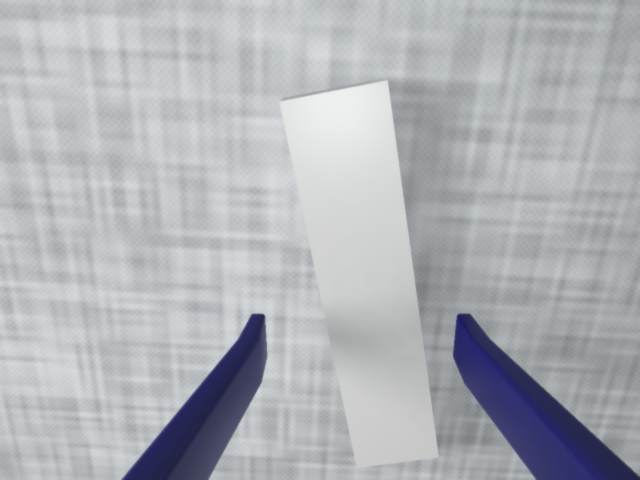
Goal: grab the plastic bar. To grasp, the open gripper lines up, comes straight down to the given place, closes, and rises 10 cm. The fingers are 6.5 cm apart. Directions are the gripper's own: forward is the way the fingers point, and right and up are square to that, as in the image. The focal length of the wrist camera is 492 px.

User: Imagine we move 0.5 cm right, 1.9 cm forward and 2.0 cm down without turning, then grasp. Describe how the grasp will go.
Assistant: It's held firmly, and lifts cleanly.
